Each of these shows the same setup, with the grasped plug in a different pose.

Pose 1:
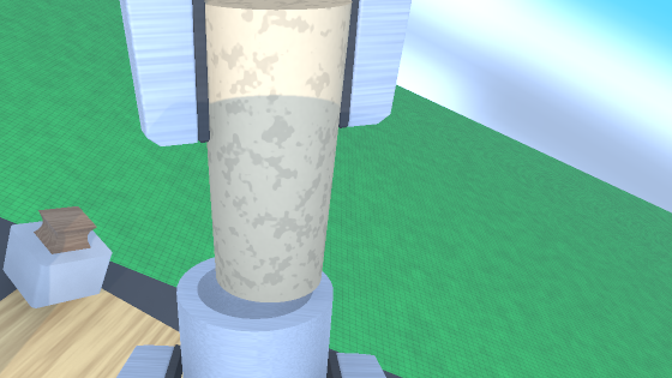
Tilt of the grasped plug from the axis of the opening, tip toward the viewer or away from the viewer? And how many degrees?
Away, 1 degree
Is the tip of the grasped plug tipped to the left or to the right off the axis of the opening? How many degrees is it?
0 degrees
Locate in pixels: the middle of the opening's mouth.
(254, 287)
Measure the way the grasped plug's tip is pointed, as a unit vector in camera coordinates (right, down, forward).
[0.00, 0.84, 0.54]

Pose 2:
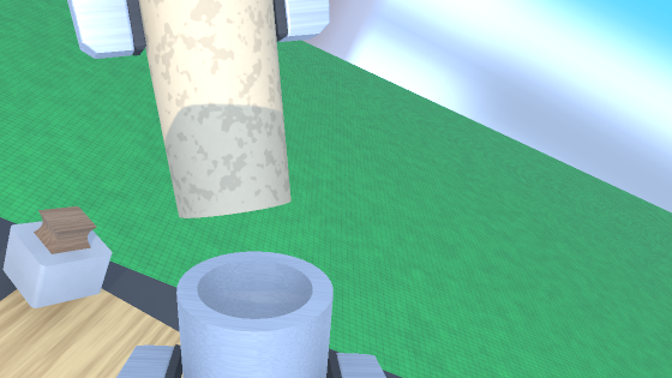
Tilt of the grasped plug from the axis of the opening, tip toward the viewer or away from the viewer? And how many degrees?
Toward, 18 degrees
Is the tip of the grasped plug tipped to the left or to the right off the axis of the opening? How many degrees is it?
Right, 8 degrees
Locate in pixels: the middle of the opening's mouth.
(254, 287)
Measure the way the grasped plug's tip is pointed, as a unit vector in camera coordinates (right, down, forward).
[0.14, 0.96, 0.24]

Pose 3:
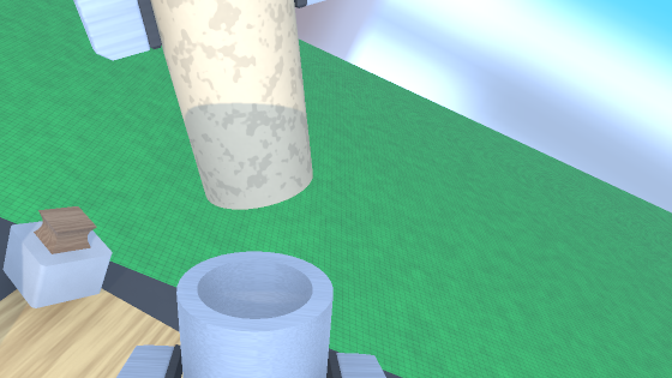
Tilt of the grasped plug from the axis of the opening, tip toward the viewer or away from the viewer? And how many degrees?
Away, 4 degrees
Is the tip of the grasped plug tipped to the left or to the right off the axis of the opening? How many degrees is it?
Right, 11 degrees
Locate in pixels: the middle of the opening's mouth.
(254, 287)
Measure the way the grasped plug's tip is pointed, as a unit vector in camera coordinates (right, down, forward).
[0.19, 0.80, 0.57]

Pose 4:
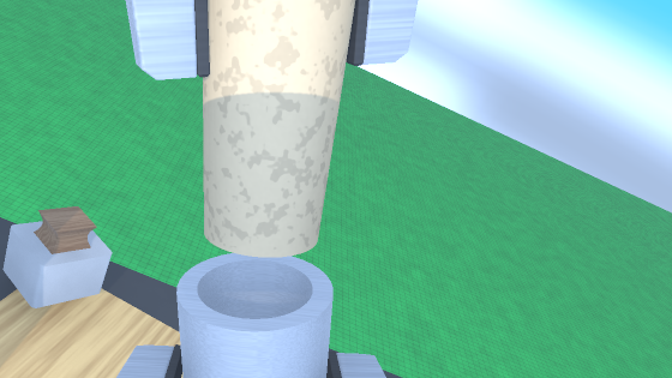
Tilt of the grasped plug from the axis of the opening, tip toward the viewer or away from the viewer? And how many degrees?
Toward, 3 degrees
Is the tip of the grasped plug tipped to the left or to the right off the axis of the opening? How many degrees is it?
Left, 4 degrees
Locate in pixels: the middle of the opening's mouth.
(254, 287)
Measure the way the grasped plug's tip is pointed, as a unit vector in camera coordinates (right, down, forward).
[-0.06, 0.87, 0.48]

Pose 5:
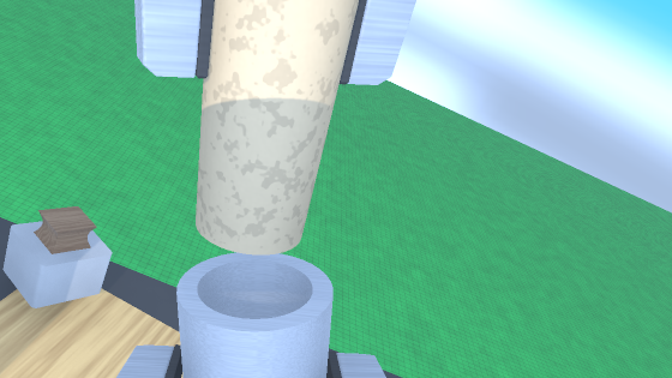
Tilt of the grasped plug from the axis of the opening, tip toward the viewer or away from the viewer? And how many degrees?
Away, 3 degrees
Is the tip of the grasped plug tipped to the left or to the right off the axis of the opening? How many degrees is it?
Left, 8 degrees
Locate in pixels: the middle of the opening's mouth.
(254, 287)
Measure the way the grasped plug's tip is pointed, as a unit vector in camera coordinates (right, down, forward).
[-0.13, 0.81, 0.57]
